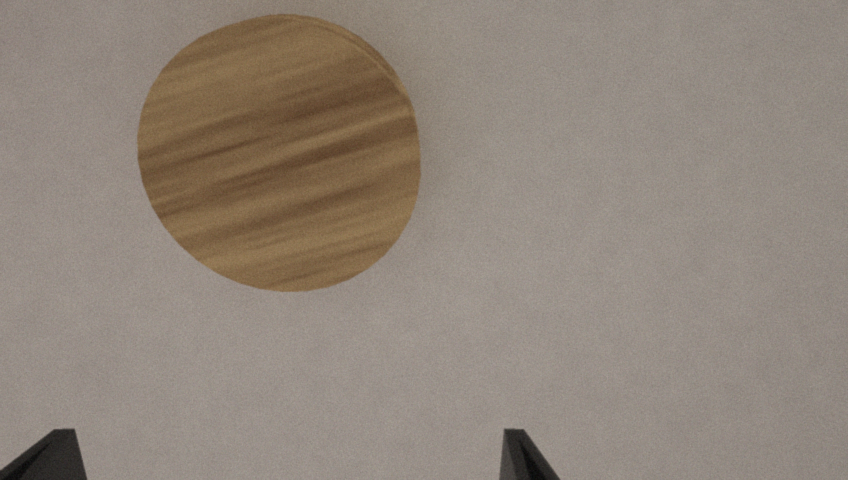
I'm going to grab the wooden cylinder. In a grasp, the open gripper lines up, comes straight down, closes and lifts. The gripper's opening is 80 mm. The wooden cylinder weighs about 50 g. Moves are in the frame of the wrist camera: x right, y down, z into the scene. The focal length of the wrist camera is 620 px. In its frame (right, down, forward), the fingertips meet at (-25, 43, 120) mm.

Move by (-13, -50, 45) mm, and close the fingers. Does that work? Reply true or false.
true

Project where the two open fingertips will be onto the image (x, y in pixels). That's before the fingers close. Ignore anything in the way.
(127, 210) and (431, 214)
